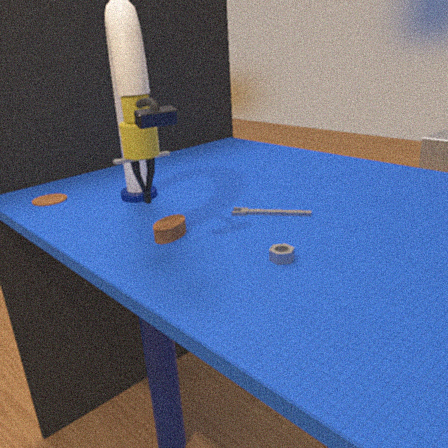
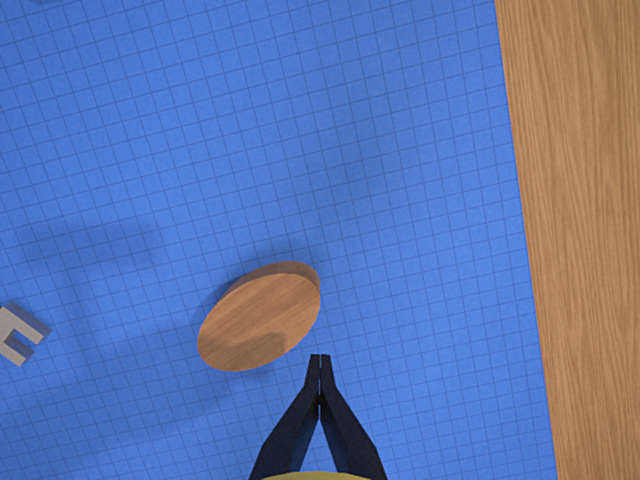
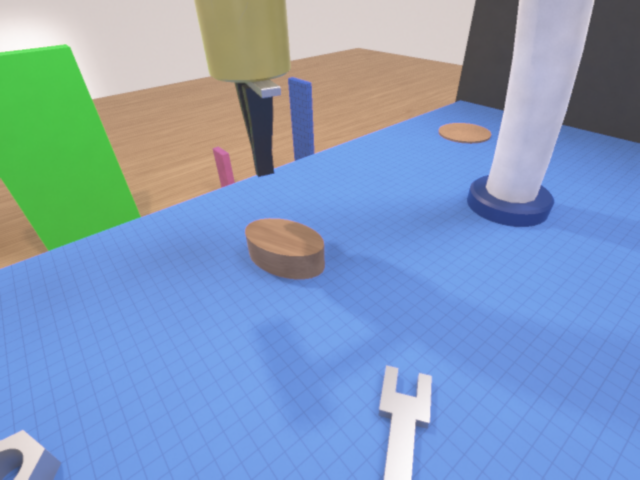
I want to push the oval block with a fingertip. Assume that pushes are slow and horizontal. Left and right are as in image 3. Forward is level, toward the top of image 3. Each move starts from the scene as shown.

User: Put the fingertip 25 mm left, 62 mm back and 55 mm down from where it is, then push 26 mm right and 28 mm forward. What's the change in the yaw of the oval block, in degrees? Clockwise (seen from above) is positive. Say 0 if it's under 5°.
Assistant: 21

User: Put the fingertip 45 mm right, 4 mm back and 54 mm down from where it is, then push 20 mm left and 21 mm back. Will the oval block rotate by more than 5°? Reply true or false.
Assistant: false

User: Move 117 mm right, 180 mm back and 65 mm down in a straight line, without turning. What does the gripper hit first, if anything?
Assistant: Nothing

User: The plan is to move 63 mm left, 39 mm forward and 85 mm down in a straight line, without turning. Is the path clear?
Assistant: No.

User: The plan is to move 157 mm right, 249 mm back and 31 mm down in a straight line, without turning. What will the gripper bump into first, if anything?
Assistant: Nothing
